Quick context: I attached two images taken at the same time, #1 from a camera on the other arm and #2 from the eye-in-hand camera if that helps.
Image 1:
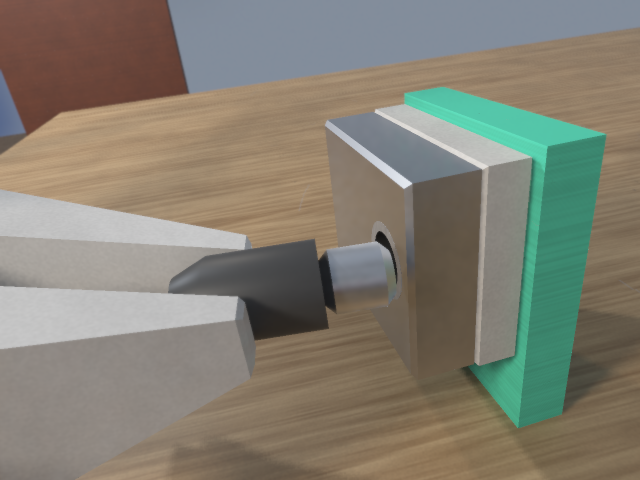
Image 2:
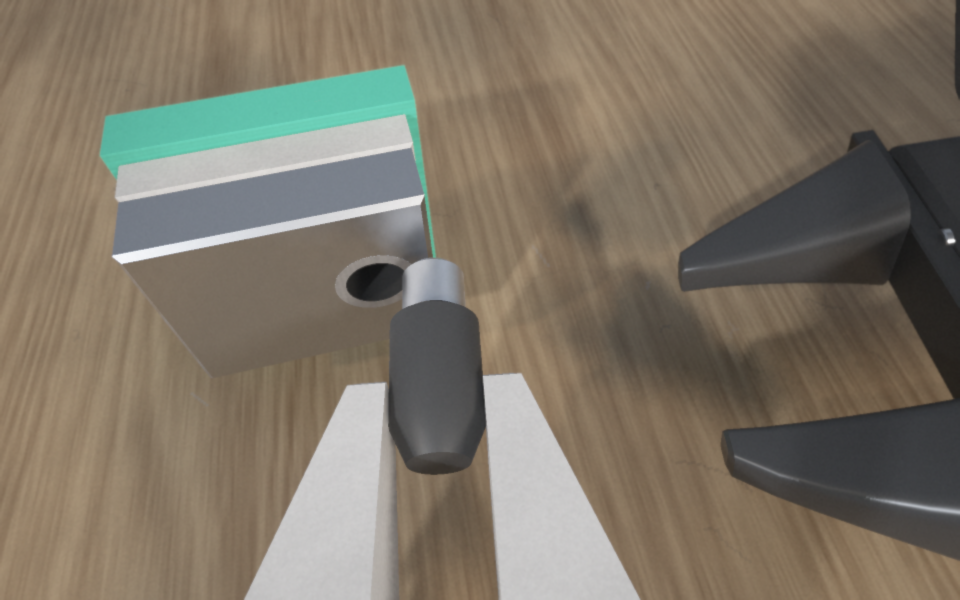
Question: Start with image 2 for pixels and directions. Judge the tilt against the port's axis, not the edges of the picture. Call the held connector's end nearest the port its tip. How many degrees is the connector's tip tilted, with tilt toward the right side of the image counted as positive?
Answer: 10.2°
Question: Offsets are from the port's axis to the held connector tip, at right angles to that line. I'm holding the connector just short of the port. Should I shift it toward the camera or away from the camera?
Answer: I should shift it away from the camera.
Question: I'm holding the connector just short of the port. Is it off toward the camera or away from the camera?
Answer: It's off toward the camera.
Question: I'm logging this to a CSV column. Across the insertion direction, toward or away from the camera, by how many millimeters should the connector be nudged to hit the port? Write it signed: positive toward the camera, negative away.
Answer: -4.5
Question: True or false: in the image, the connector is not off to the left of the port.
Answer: True
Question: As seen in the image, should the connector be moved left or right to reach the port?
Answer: Left
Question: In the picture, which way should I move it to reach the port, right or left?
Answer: left
